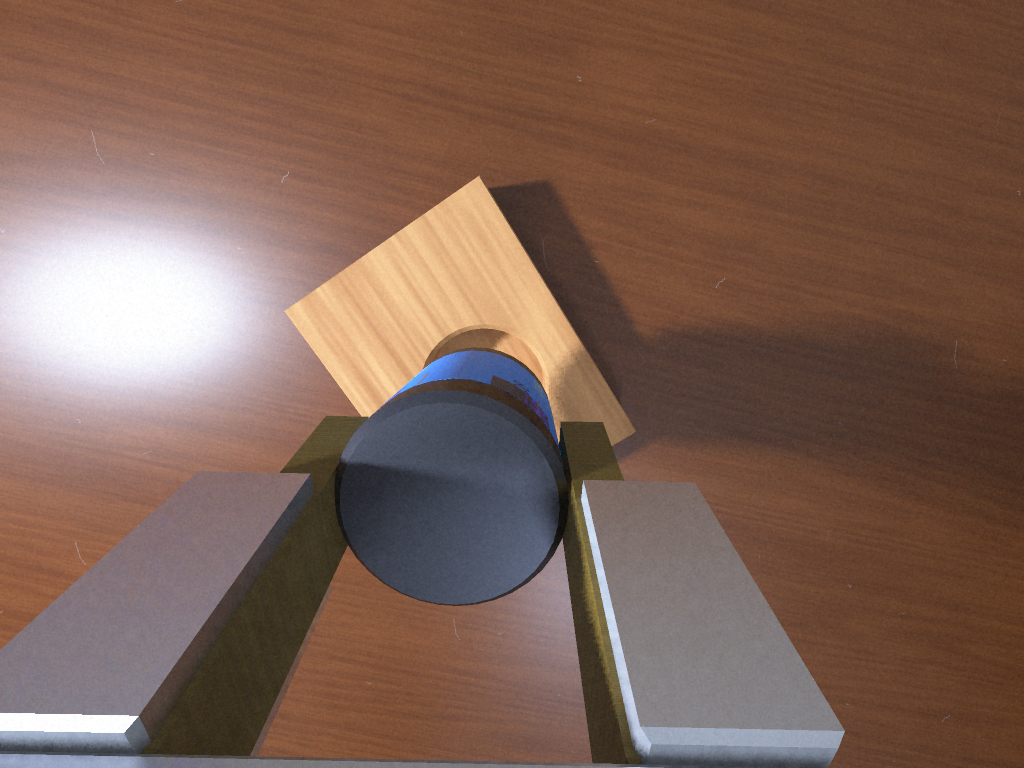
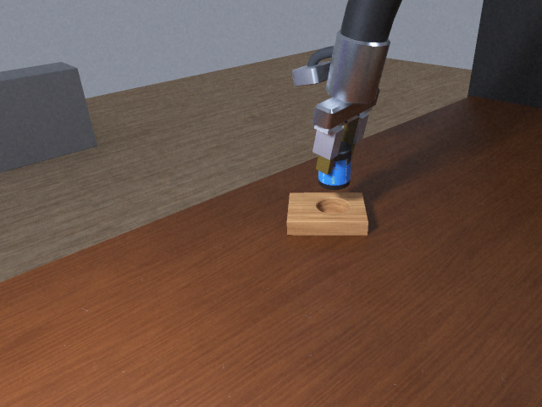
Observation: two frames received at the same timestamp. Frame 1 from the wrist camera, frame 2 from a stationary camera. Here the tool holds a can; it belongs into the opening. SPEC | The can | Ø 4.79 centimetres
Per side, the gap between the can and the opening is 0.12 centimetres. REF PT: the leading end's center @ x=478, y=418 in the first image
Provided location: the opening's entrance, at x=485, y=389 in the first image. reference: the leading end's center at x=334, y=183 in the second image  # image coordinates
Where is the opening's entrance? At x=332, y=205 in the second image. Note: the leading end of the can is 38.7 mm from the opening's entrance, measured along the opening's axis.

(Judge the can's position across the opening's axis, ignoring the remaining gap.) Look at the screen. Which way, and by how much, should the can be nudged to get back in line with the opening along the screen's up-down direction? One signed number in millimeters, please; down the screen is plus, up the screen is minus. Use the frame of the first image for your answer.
-1 mm
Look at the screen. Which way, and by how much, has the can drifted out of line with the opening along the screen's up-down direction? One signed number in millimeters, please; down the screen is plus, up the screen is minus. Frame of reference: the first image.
+1 mm
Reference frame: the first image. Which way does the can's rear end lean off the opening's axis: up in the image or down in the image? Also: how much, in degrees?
down, 1°
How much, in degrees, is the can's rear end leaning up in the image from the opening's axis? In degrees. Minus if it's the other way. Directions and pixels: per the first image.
-1
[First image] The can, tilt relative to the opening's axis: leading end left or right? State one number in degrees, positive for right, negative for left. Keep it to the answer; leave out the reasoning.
1
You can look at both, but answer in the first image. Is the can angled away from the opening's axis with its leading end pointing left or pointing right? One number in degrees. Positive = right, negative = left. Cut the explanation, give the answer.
1
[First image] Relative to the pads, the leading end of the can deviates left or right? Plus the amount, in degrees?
right, 1°
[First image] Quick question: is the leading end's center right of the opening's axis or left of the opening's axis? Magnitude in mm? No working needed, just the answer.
0 mm
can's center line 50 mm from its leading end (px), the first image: x=456, y=485
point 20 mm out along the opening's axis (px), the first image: x=481, y=401
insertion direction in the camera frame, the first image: [0.00, -0.20, 0.98]
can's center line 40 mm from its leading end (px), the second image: x=334, y=159
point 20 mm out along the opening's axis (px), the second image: x=333, y=193
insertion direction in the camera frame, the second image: [0.05, 0.88, 0.48]
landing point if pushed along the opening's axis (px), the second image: x=333, y=205
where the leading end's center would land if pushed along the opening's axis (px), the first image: x=485, y=392
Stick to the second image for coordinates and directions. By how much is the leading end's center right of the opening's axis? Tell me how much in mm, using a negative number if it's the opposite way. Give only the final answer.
1
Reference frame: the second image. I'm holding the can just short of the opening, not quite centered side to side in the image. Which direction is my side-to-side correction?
Leftward.
